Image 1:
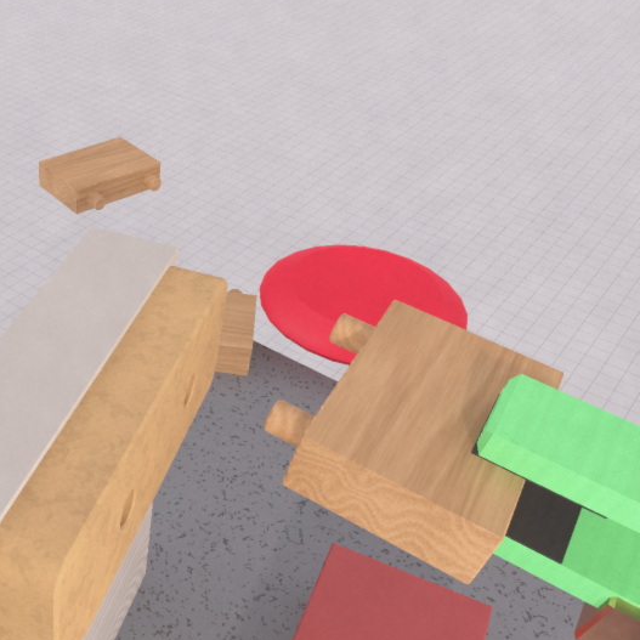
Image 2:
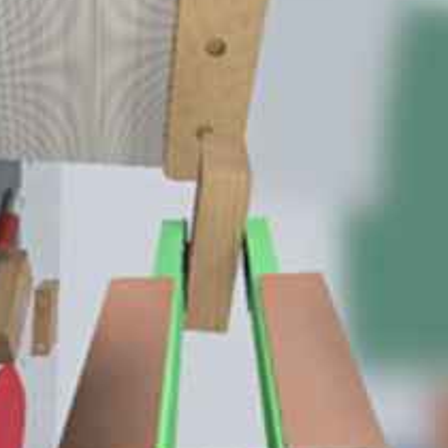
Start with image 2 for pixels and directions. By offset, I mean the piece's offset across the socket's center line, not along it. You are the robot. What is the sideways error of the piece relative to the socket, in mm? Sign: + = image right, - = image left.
-7 mm
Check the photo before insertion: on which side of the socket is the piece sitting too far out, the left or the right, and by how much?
The left, 7 mm
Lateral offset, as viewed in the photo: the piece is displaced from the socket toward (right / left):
Left
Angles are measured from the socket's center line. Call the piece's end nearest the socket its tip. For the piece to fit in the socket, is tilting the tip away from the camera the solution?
No
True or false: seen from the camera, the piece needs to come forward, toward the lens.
True
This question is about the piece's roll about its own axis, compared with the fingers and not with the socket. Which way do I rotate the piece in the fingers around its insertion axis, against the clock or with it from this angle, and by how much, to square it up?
Against the clock, 9°
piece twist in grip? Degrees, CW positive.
+9°
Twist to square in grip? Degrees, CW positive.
-9°
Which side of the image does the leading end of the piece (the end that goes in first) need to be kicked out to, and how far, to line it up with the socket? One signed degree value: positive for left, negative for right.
3°
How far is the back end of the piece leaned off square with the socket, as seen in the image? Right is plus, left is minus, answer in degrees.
-3°
